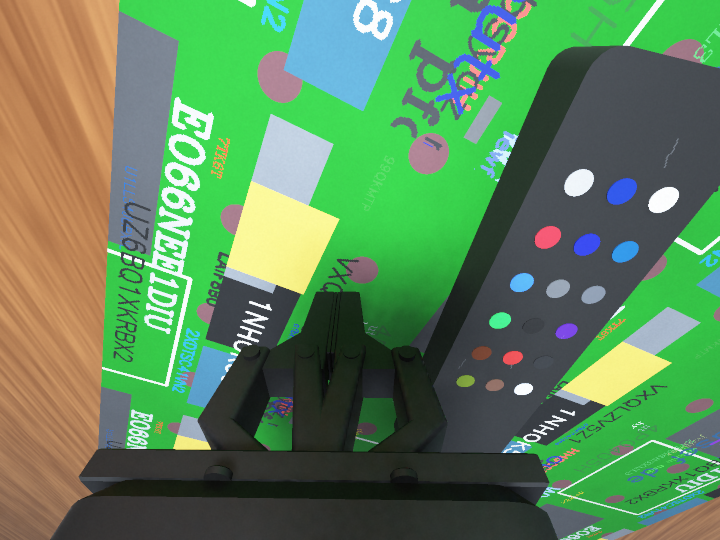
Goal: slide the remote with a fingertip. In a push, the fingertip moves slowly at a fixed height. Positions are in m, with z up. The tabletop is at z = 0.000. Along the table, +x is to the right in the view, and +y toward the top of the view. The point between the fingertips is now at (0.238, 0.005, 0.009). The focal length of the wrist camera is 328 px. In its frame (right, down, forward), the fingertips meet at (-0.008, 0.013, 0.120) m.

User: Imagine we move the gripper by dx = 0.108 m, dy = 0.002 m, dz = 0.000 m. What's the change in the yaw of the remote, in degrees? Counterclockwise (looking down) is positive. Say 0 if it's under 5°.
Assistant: -42

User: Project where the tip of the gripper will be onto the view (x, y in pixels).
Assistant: (640, 303)

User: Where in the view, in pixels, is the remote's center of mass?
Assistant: (508, 331)

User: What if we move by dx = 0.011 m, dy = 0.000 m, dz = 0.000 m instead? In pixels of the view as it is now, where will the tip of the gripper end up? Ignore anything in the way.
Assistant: (368, 305)

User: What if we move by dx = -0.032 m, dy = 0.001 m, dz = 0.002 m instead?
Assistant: (249, 306)
